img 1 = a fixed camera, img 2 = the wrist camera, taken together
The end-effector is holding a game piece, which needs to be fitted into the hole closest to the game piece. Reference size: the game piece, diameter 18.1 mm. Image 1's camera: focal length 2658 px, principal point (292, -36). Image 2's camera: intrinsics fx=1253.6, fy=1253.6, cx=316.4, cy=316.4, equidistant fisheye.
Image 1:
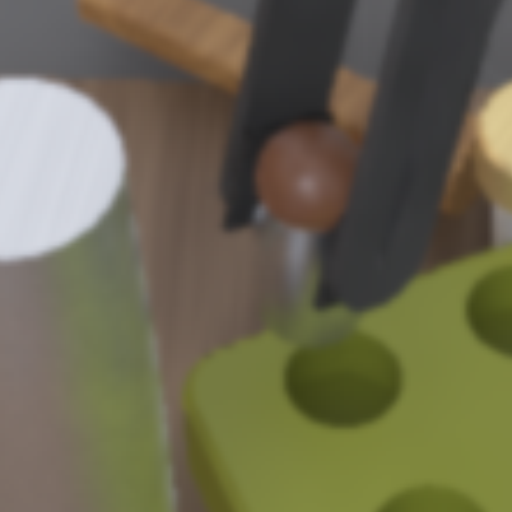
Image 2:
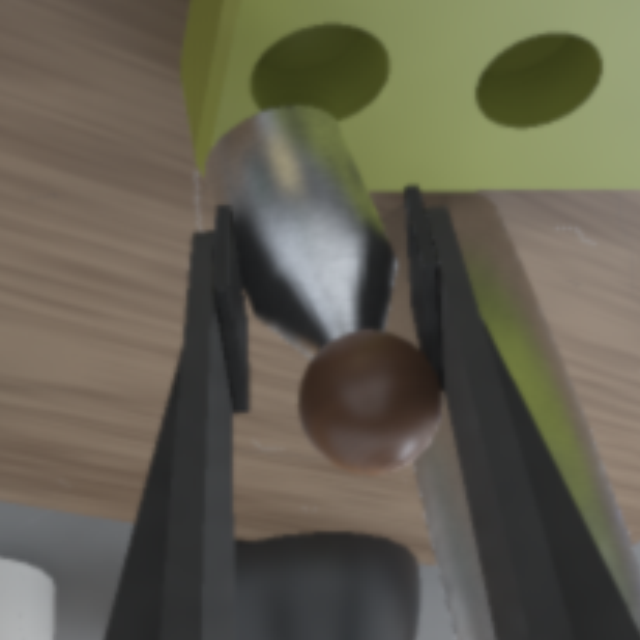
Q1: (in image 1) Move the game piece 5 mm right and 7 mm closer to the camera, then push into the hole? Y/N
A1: No. Tilt the game piece's back end 9° farther from the camera, pivoting on its leading end. Then make that move, and push it straight in.
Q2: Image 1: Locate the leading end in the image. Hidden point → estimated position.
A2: (311, 297)
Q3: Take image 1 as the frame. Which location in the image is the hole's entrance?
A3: (343, 378)
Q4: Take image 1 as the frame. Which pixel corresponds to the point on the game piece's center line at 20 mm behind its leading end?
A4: (311, 234)
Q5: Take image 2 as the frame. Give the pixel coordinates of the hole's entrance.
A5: (320, 77)
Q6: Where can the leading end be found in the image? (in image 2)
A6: (272, 151)
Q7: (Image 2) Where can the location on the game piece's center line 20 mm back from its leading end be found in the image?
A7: (322, 280)
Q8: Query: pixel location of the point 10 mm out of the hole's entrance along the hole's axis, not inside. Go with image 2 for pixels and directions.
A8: (335, 130)
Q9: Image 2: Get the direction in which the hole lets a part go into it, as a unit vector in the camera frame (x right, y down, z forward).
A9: [-0.19, -0.81, 0.55]
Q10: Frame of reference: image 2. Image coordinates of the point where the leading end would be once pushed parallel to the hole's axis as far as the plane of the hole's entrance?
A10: (257, 85)
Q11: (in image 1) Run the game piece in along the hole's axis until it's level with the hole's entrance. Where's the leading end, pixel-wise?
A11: (312, 342)
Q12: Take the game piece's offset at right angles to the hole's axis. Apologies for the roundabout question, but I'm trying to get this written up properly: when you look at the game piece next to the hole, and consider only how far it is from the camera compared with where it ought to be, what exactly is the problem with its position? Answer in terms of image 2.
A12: It's too close to the camera
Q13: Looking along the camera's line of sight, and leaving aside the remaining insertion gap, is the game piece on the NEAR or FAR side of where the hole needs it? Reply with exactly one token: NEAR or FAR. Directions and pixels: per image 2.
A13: NEAR
